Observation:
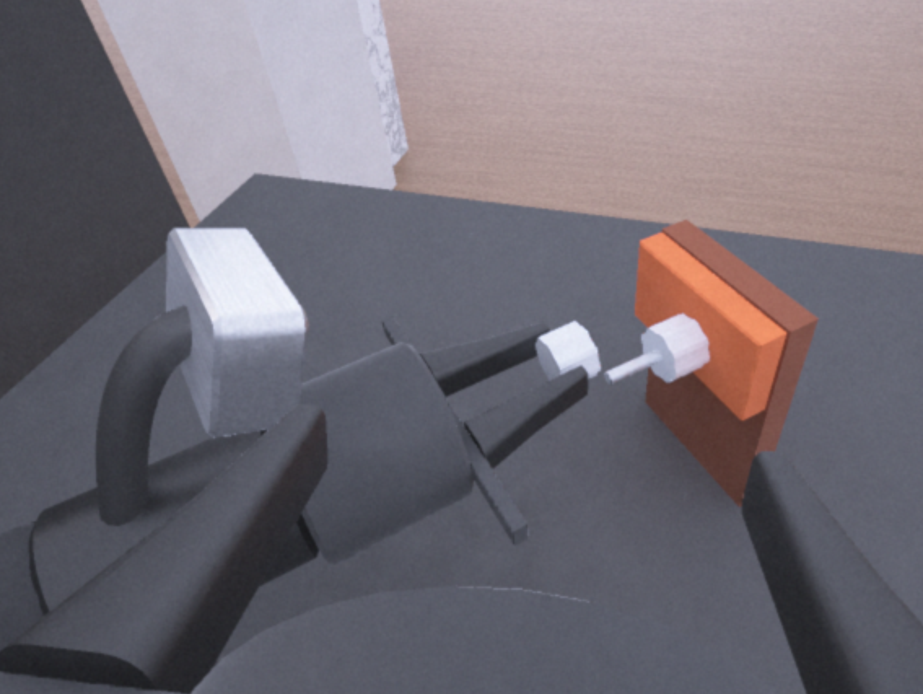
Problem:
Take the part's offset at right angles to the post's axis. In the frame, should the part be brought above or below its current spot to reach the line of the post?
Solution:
Below
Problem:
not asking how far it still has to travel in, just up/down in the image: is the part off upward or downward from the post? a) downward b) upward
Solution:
b
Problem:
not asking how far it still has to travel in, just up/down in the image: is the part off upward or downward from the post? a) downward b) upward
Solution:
b
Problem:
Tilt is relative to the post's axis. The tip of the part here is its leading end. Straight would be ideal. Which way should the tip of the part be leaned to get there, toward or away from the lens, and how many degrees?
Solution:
Away from the lens, 3°
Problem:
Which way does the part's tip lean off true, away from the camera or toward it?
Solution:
Toward
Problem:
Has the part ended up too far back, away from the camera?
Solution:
Yes
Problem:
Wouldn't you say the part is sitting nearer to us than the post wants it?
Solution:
No
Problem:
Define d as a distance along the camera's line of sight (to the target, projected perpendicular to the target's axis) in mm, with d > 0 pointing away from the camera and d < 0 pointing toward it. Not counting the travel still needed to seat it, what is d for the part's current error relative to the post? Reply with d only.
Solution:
6
